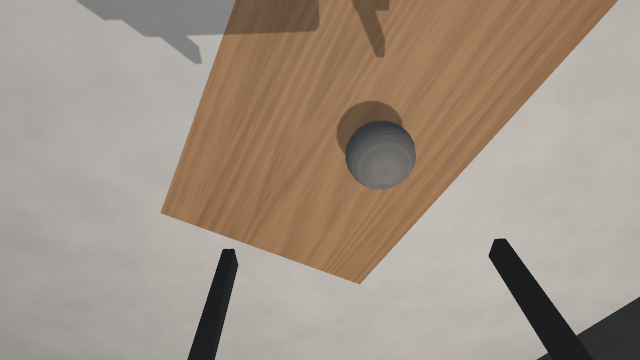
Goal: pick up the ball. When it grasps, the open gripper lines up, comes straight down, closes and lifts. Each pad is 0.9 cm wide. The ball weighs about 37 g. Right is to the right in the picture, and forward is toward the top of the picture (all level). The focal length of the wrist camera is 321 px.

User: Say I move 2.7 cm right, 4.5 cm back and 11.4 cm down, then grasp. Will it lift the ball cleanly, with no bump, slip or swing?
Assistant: No
